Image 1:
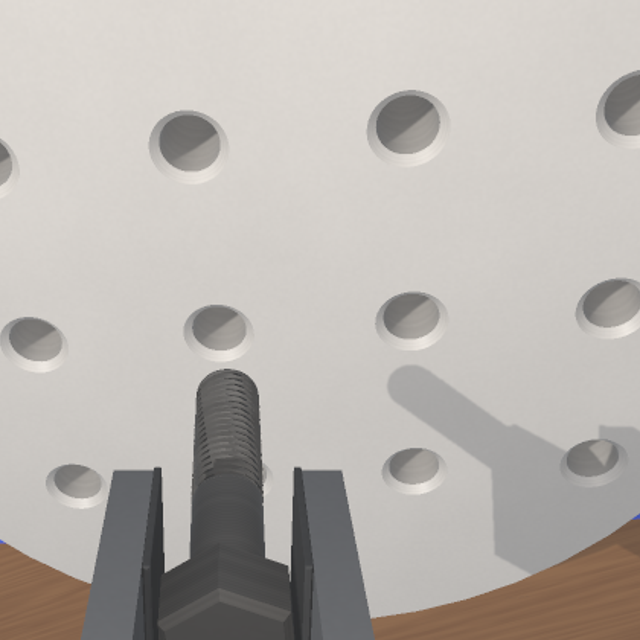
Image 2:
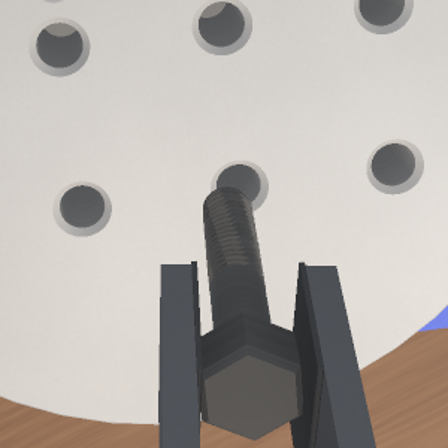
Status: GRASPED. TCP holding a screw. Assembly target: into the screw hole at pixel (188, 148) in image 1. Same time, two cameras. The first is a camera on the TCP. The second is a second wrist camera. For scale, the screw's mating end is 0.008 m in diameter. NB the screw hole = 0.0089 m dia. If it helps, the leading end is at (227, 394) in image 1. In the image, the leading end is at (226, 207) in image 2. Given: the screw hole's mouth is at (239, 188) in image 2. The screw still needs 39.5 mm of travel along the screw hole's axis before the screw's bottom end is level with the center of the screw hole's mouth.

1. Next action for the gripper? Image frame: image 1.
Swing the screw's rear end 2.7° left and 8.0° to the far side, pivoting on its leading end. Move the screw 10 mm left and 12 mm to the near side. Then slide it straight in.
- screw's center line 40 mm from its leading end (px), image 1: (227, 617)
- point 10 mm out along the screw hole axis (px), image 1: (182, 183)
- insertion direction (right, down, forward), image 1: [0.07, -0.68, 0.73]
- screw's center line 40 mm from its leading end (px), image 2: (248, 372)
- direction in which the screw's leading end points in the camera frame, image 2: [0.01, -0.35, 0.94]
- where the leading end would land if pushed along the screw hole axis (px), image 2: (199, 127)
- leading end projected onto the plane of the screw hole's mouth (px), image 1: (244, 227)
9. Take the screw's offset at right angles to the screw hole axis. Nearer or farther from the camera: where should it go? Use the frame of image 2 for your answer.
farther
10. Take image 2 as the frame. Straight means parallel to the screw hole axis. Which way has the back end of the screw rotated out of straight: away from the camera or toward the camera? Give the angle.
Away from the camera, 5.9°
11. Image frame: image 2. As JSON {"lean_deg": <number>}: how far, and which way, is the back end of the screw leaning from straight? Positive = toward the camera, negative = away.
{"lean_deg": -5.9}
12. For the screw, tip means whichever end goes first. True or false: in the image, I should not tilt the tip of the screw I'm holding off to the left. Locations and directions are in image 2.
False
